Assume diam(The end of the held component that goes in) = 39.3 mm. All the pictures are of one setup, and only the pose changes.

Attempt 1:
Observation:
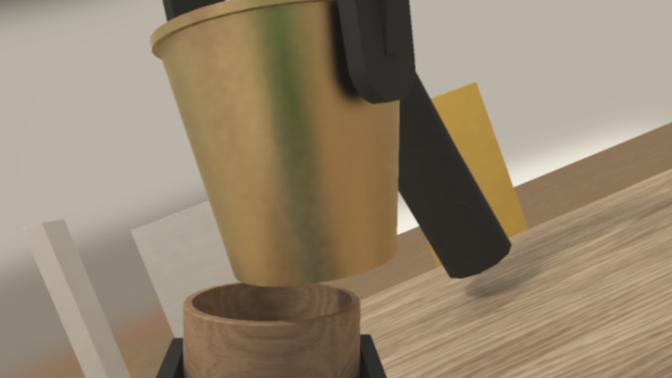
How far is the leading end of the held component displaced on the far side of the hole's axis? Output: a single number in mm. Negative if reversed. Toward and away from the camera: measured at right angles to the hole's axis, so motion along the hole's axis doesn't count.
-11.4
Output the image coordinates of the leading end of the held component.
(315, 259)
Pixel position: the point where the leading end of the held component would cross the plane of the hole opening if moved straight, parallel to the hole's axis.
(315, 309)

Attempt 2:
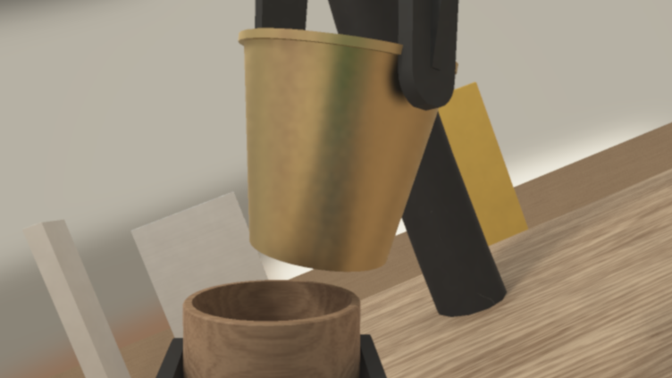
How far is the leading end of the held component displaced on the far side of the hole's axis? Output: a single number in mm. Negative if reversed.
9.9
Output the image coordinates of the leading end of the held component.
(318, 247)
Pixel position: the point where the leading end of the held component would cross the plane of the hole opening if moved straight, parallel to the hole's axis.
(318, 289)

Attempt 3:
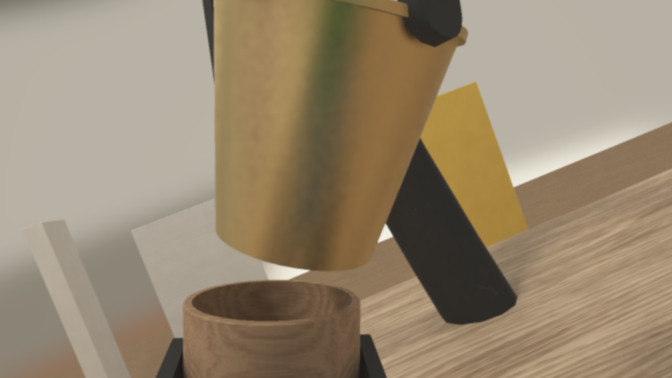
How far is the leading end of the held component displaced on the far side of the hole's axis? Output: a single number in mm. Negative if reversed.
-7.0
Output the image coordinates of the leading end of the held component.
(294, 238)
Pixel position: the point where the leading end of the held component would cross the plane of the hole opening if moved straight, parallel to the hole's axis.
(294, 304)

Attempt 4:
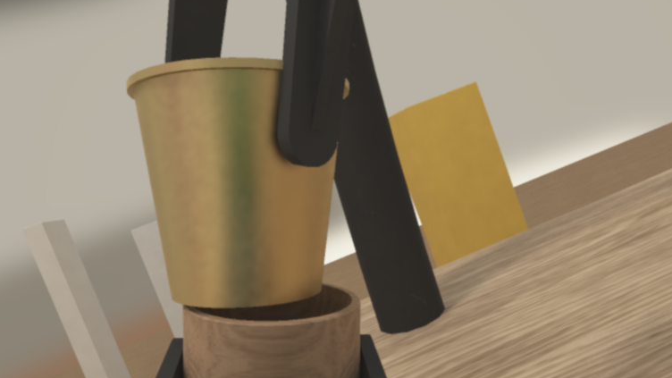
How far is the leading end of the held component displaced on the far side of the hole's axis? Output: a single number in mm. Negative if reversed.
1.7
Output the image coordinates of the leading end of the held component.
(248, 291)
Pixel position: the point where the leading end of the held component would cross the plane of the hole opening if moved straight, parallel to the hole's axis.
(248, 296)

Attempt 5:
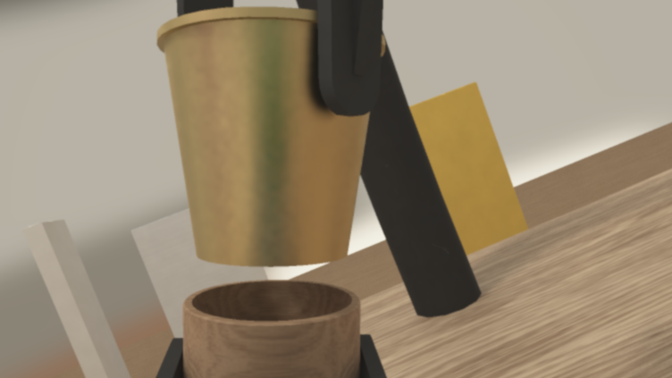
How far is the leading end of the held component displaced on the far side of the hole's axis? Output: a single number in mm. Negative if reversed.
0.0
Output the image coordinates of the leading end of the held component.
(273, 253)
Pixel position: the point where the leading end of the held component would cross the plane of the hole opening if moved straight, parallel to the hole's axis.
(273, 297)

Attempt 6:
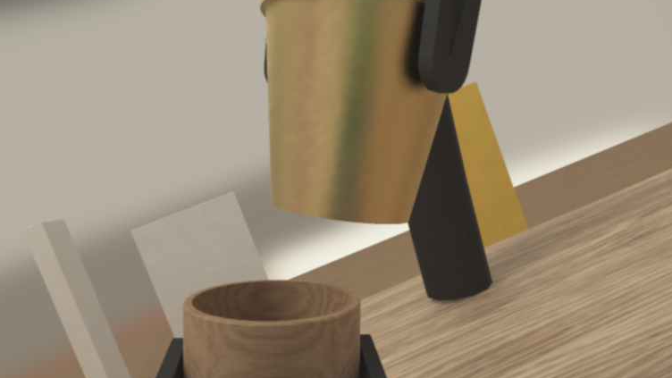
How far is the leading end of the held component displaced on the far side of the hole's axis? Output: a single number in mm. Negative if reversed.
11.3
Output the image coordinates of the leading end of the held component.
(339, 210)
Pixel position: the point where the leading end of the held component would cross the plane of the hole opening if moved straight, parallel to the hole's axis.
(338, 288)

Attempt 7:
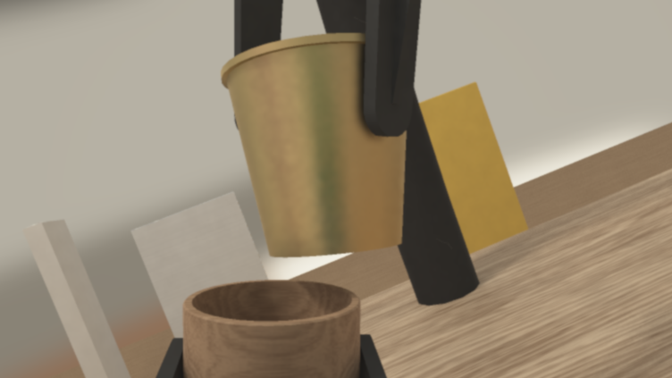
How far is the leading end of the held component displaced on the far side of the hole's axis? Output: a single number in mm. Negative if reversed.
16.4
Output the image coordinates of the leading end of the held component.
(335, 248)
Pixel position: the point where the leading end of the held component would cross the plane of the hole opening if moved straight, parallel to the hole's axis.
(335, 284)

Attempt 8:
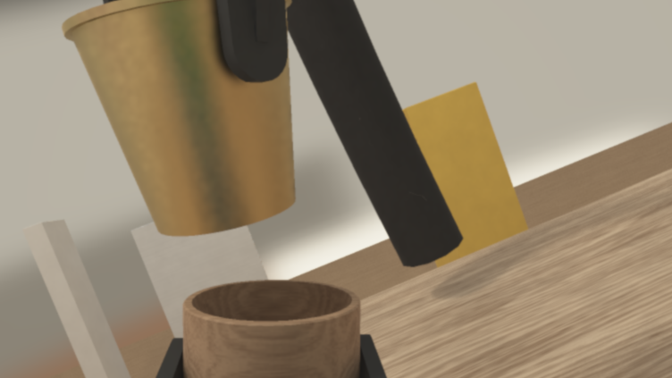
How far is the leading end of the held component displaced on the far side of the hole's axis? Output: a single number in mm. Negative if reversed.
12.6
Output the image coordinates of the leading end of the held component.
(227, 212)
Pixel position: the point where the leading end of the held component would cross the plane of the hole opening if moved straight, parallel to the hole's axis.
(228, 288)
